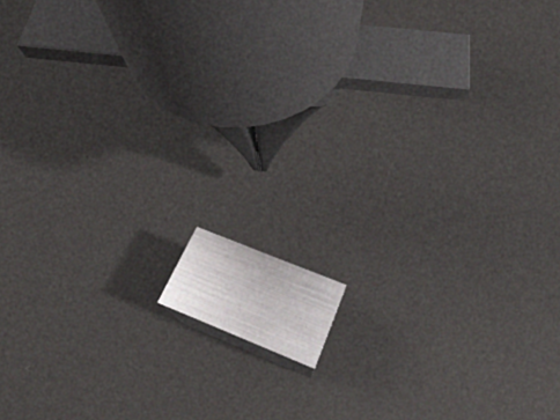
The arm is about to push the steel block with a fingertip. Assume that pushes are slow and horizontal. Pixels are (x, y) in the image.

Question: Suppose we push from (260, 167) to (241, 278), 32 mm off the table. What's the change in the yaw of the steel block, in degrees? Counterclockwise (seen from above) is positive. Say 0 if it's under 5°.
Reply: 17
